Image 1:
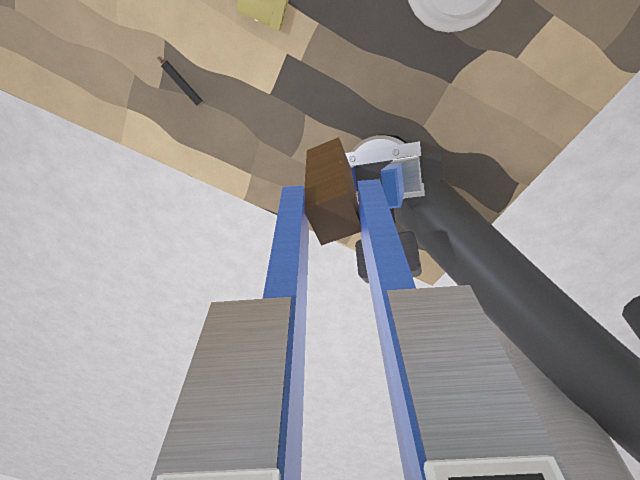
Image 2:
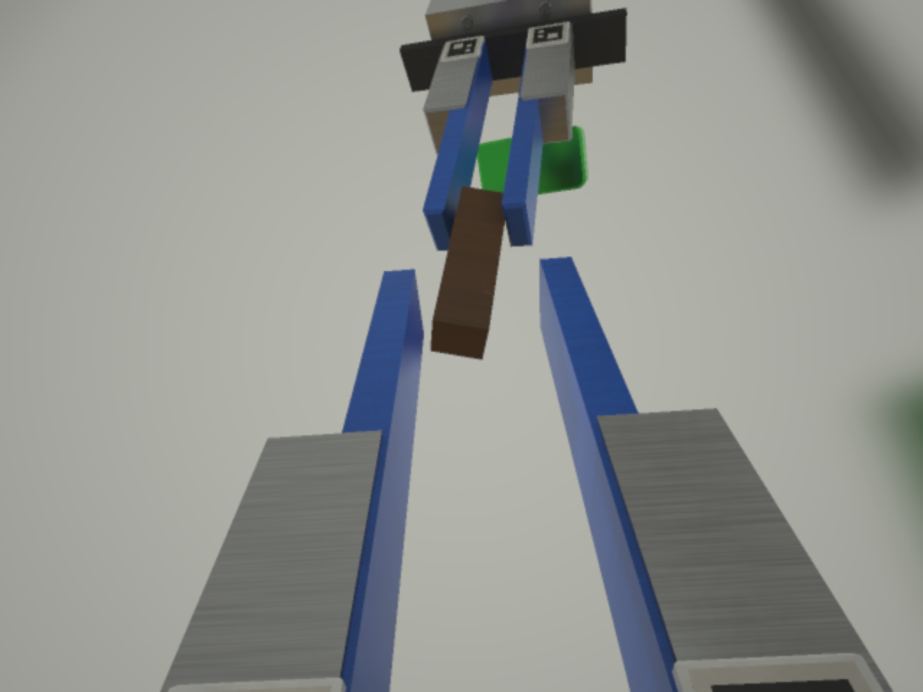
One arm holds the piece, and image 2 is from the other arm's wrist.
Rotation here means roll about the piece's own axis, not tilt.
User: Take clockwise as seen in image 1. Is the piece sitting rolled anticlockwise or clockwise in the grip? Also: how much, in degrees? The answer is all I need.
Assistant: anticlockwise, 18°

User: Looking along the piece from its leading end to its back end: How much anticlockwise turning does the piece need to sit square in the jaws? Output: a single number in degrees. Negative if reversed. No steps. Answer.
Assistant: 18

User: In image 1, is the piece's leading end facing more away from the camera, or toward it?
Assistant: away

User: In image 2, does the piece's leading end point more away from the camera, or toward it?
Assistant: toward

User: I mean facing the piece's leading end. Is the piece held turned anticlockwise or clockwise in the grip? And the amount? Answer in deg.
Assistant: clockwise, 18°

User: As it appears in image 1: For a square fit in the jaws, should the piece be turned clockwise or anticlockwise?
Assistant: clockwise
